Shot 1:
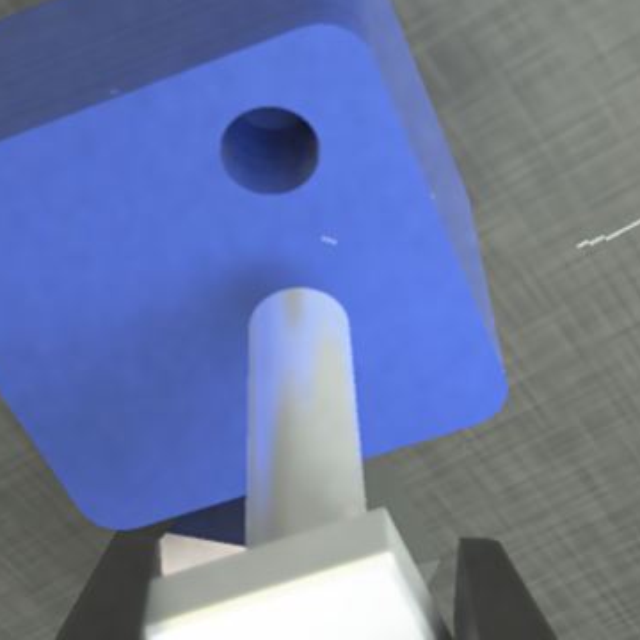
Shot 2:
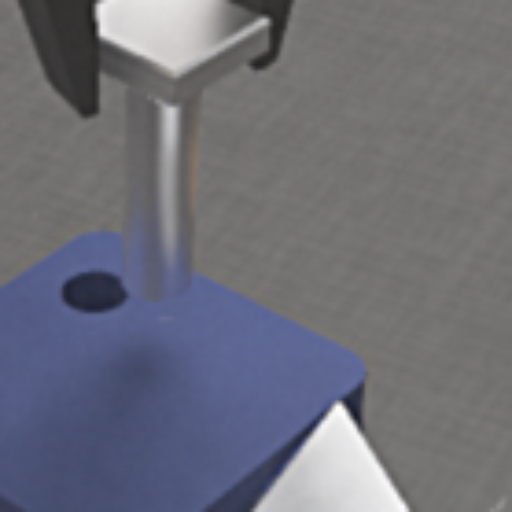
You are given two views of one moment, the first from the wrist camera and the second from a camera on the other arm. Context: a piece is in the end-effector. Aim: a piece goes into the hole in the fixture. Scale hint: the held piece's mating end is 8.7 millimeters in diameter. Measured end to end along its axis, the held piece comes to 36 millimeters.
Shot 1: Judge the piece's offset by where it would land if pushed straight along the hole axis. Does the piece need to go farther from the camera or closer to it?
Closer to the camera, by 12.3 mm.
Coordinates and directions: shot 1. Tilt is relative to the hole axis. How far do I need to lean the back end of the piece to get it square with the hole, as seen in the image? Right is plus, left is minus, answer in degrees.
-1.8°
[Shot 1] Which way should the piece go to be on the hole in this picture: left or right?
left
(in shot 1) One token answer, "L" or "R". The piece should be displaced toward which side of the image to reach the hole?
L
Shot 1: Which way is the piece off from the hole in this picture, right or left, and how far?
Right, 3.0 mm
